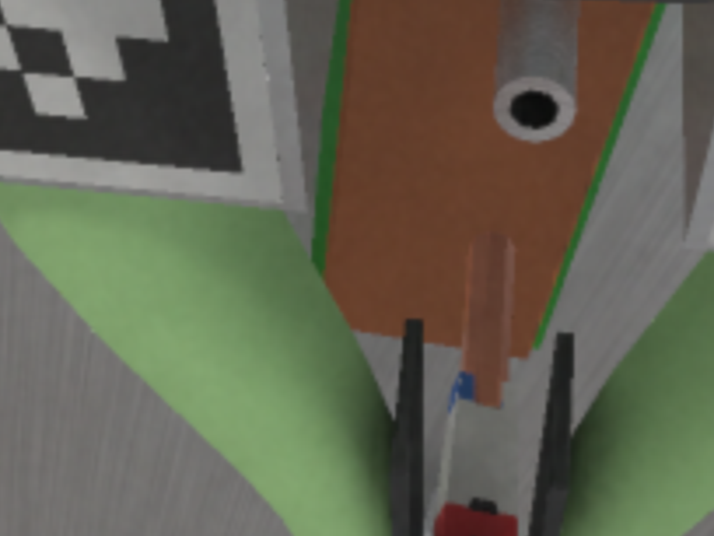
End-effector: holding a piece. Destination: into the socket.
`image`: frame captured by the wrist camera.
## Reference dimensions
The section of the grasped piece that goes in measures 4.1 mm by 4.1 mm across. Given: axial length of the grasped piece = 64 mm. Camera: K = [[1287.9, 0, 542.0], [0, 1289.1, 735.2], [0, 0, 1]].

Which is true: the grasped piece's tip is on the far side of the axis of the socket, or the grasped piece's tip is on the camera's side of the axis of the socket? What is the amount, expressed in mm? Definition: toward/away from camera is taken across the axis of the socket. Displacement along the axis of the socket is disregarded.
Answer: far side, 8 mm
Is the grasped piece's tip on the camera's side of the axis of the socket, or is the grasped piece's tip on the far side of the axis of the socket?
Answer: far side
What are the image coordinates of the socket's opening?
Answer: [534, 110]
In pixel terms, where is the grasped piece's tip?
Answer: [492, 246]
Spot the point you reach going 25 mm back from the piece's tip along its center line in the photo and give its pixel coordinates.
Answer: [477, 482]
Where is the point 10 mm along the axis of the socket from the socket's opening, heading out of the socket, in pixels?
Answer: [529, 199]
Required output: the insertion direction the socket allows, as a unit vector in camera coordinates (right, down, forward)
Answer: [0.04, -0.94, 0.33]
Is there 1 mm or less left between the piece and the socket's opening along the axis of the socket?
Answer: no
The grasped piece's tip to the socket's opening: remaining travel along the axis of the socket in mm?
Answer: 9 mm
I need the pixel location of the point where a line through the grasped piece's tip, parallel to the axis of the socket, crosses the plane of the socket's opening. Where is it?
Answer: [496, 173]
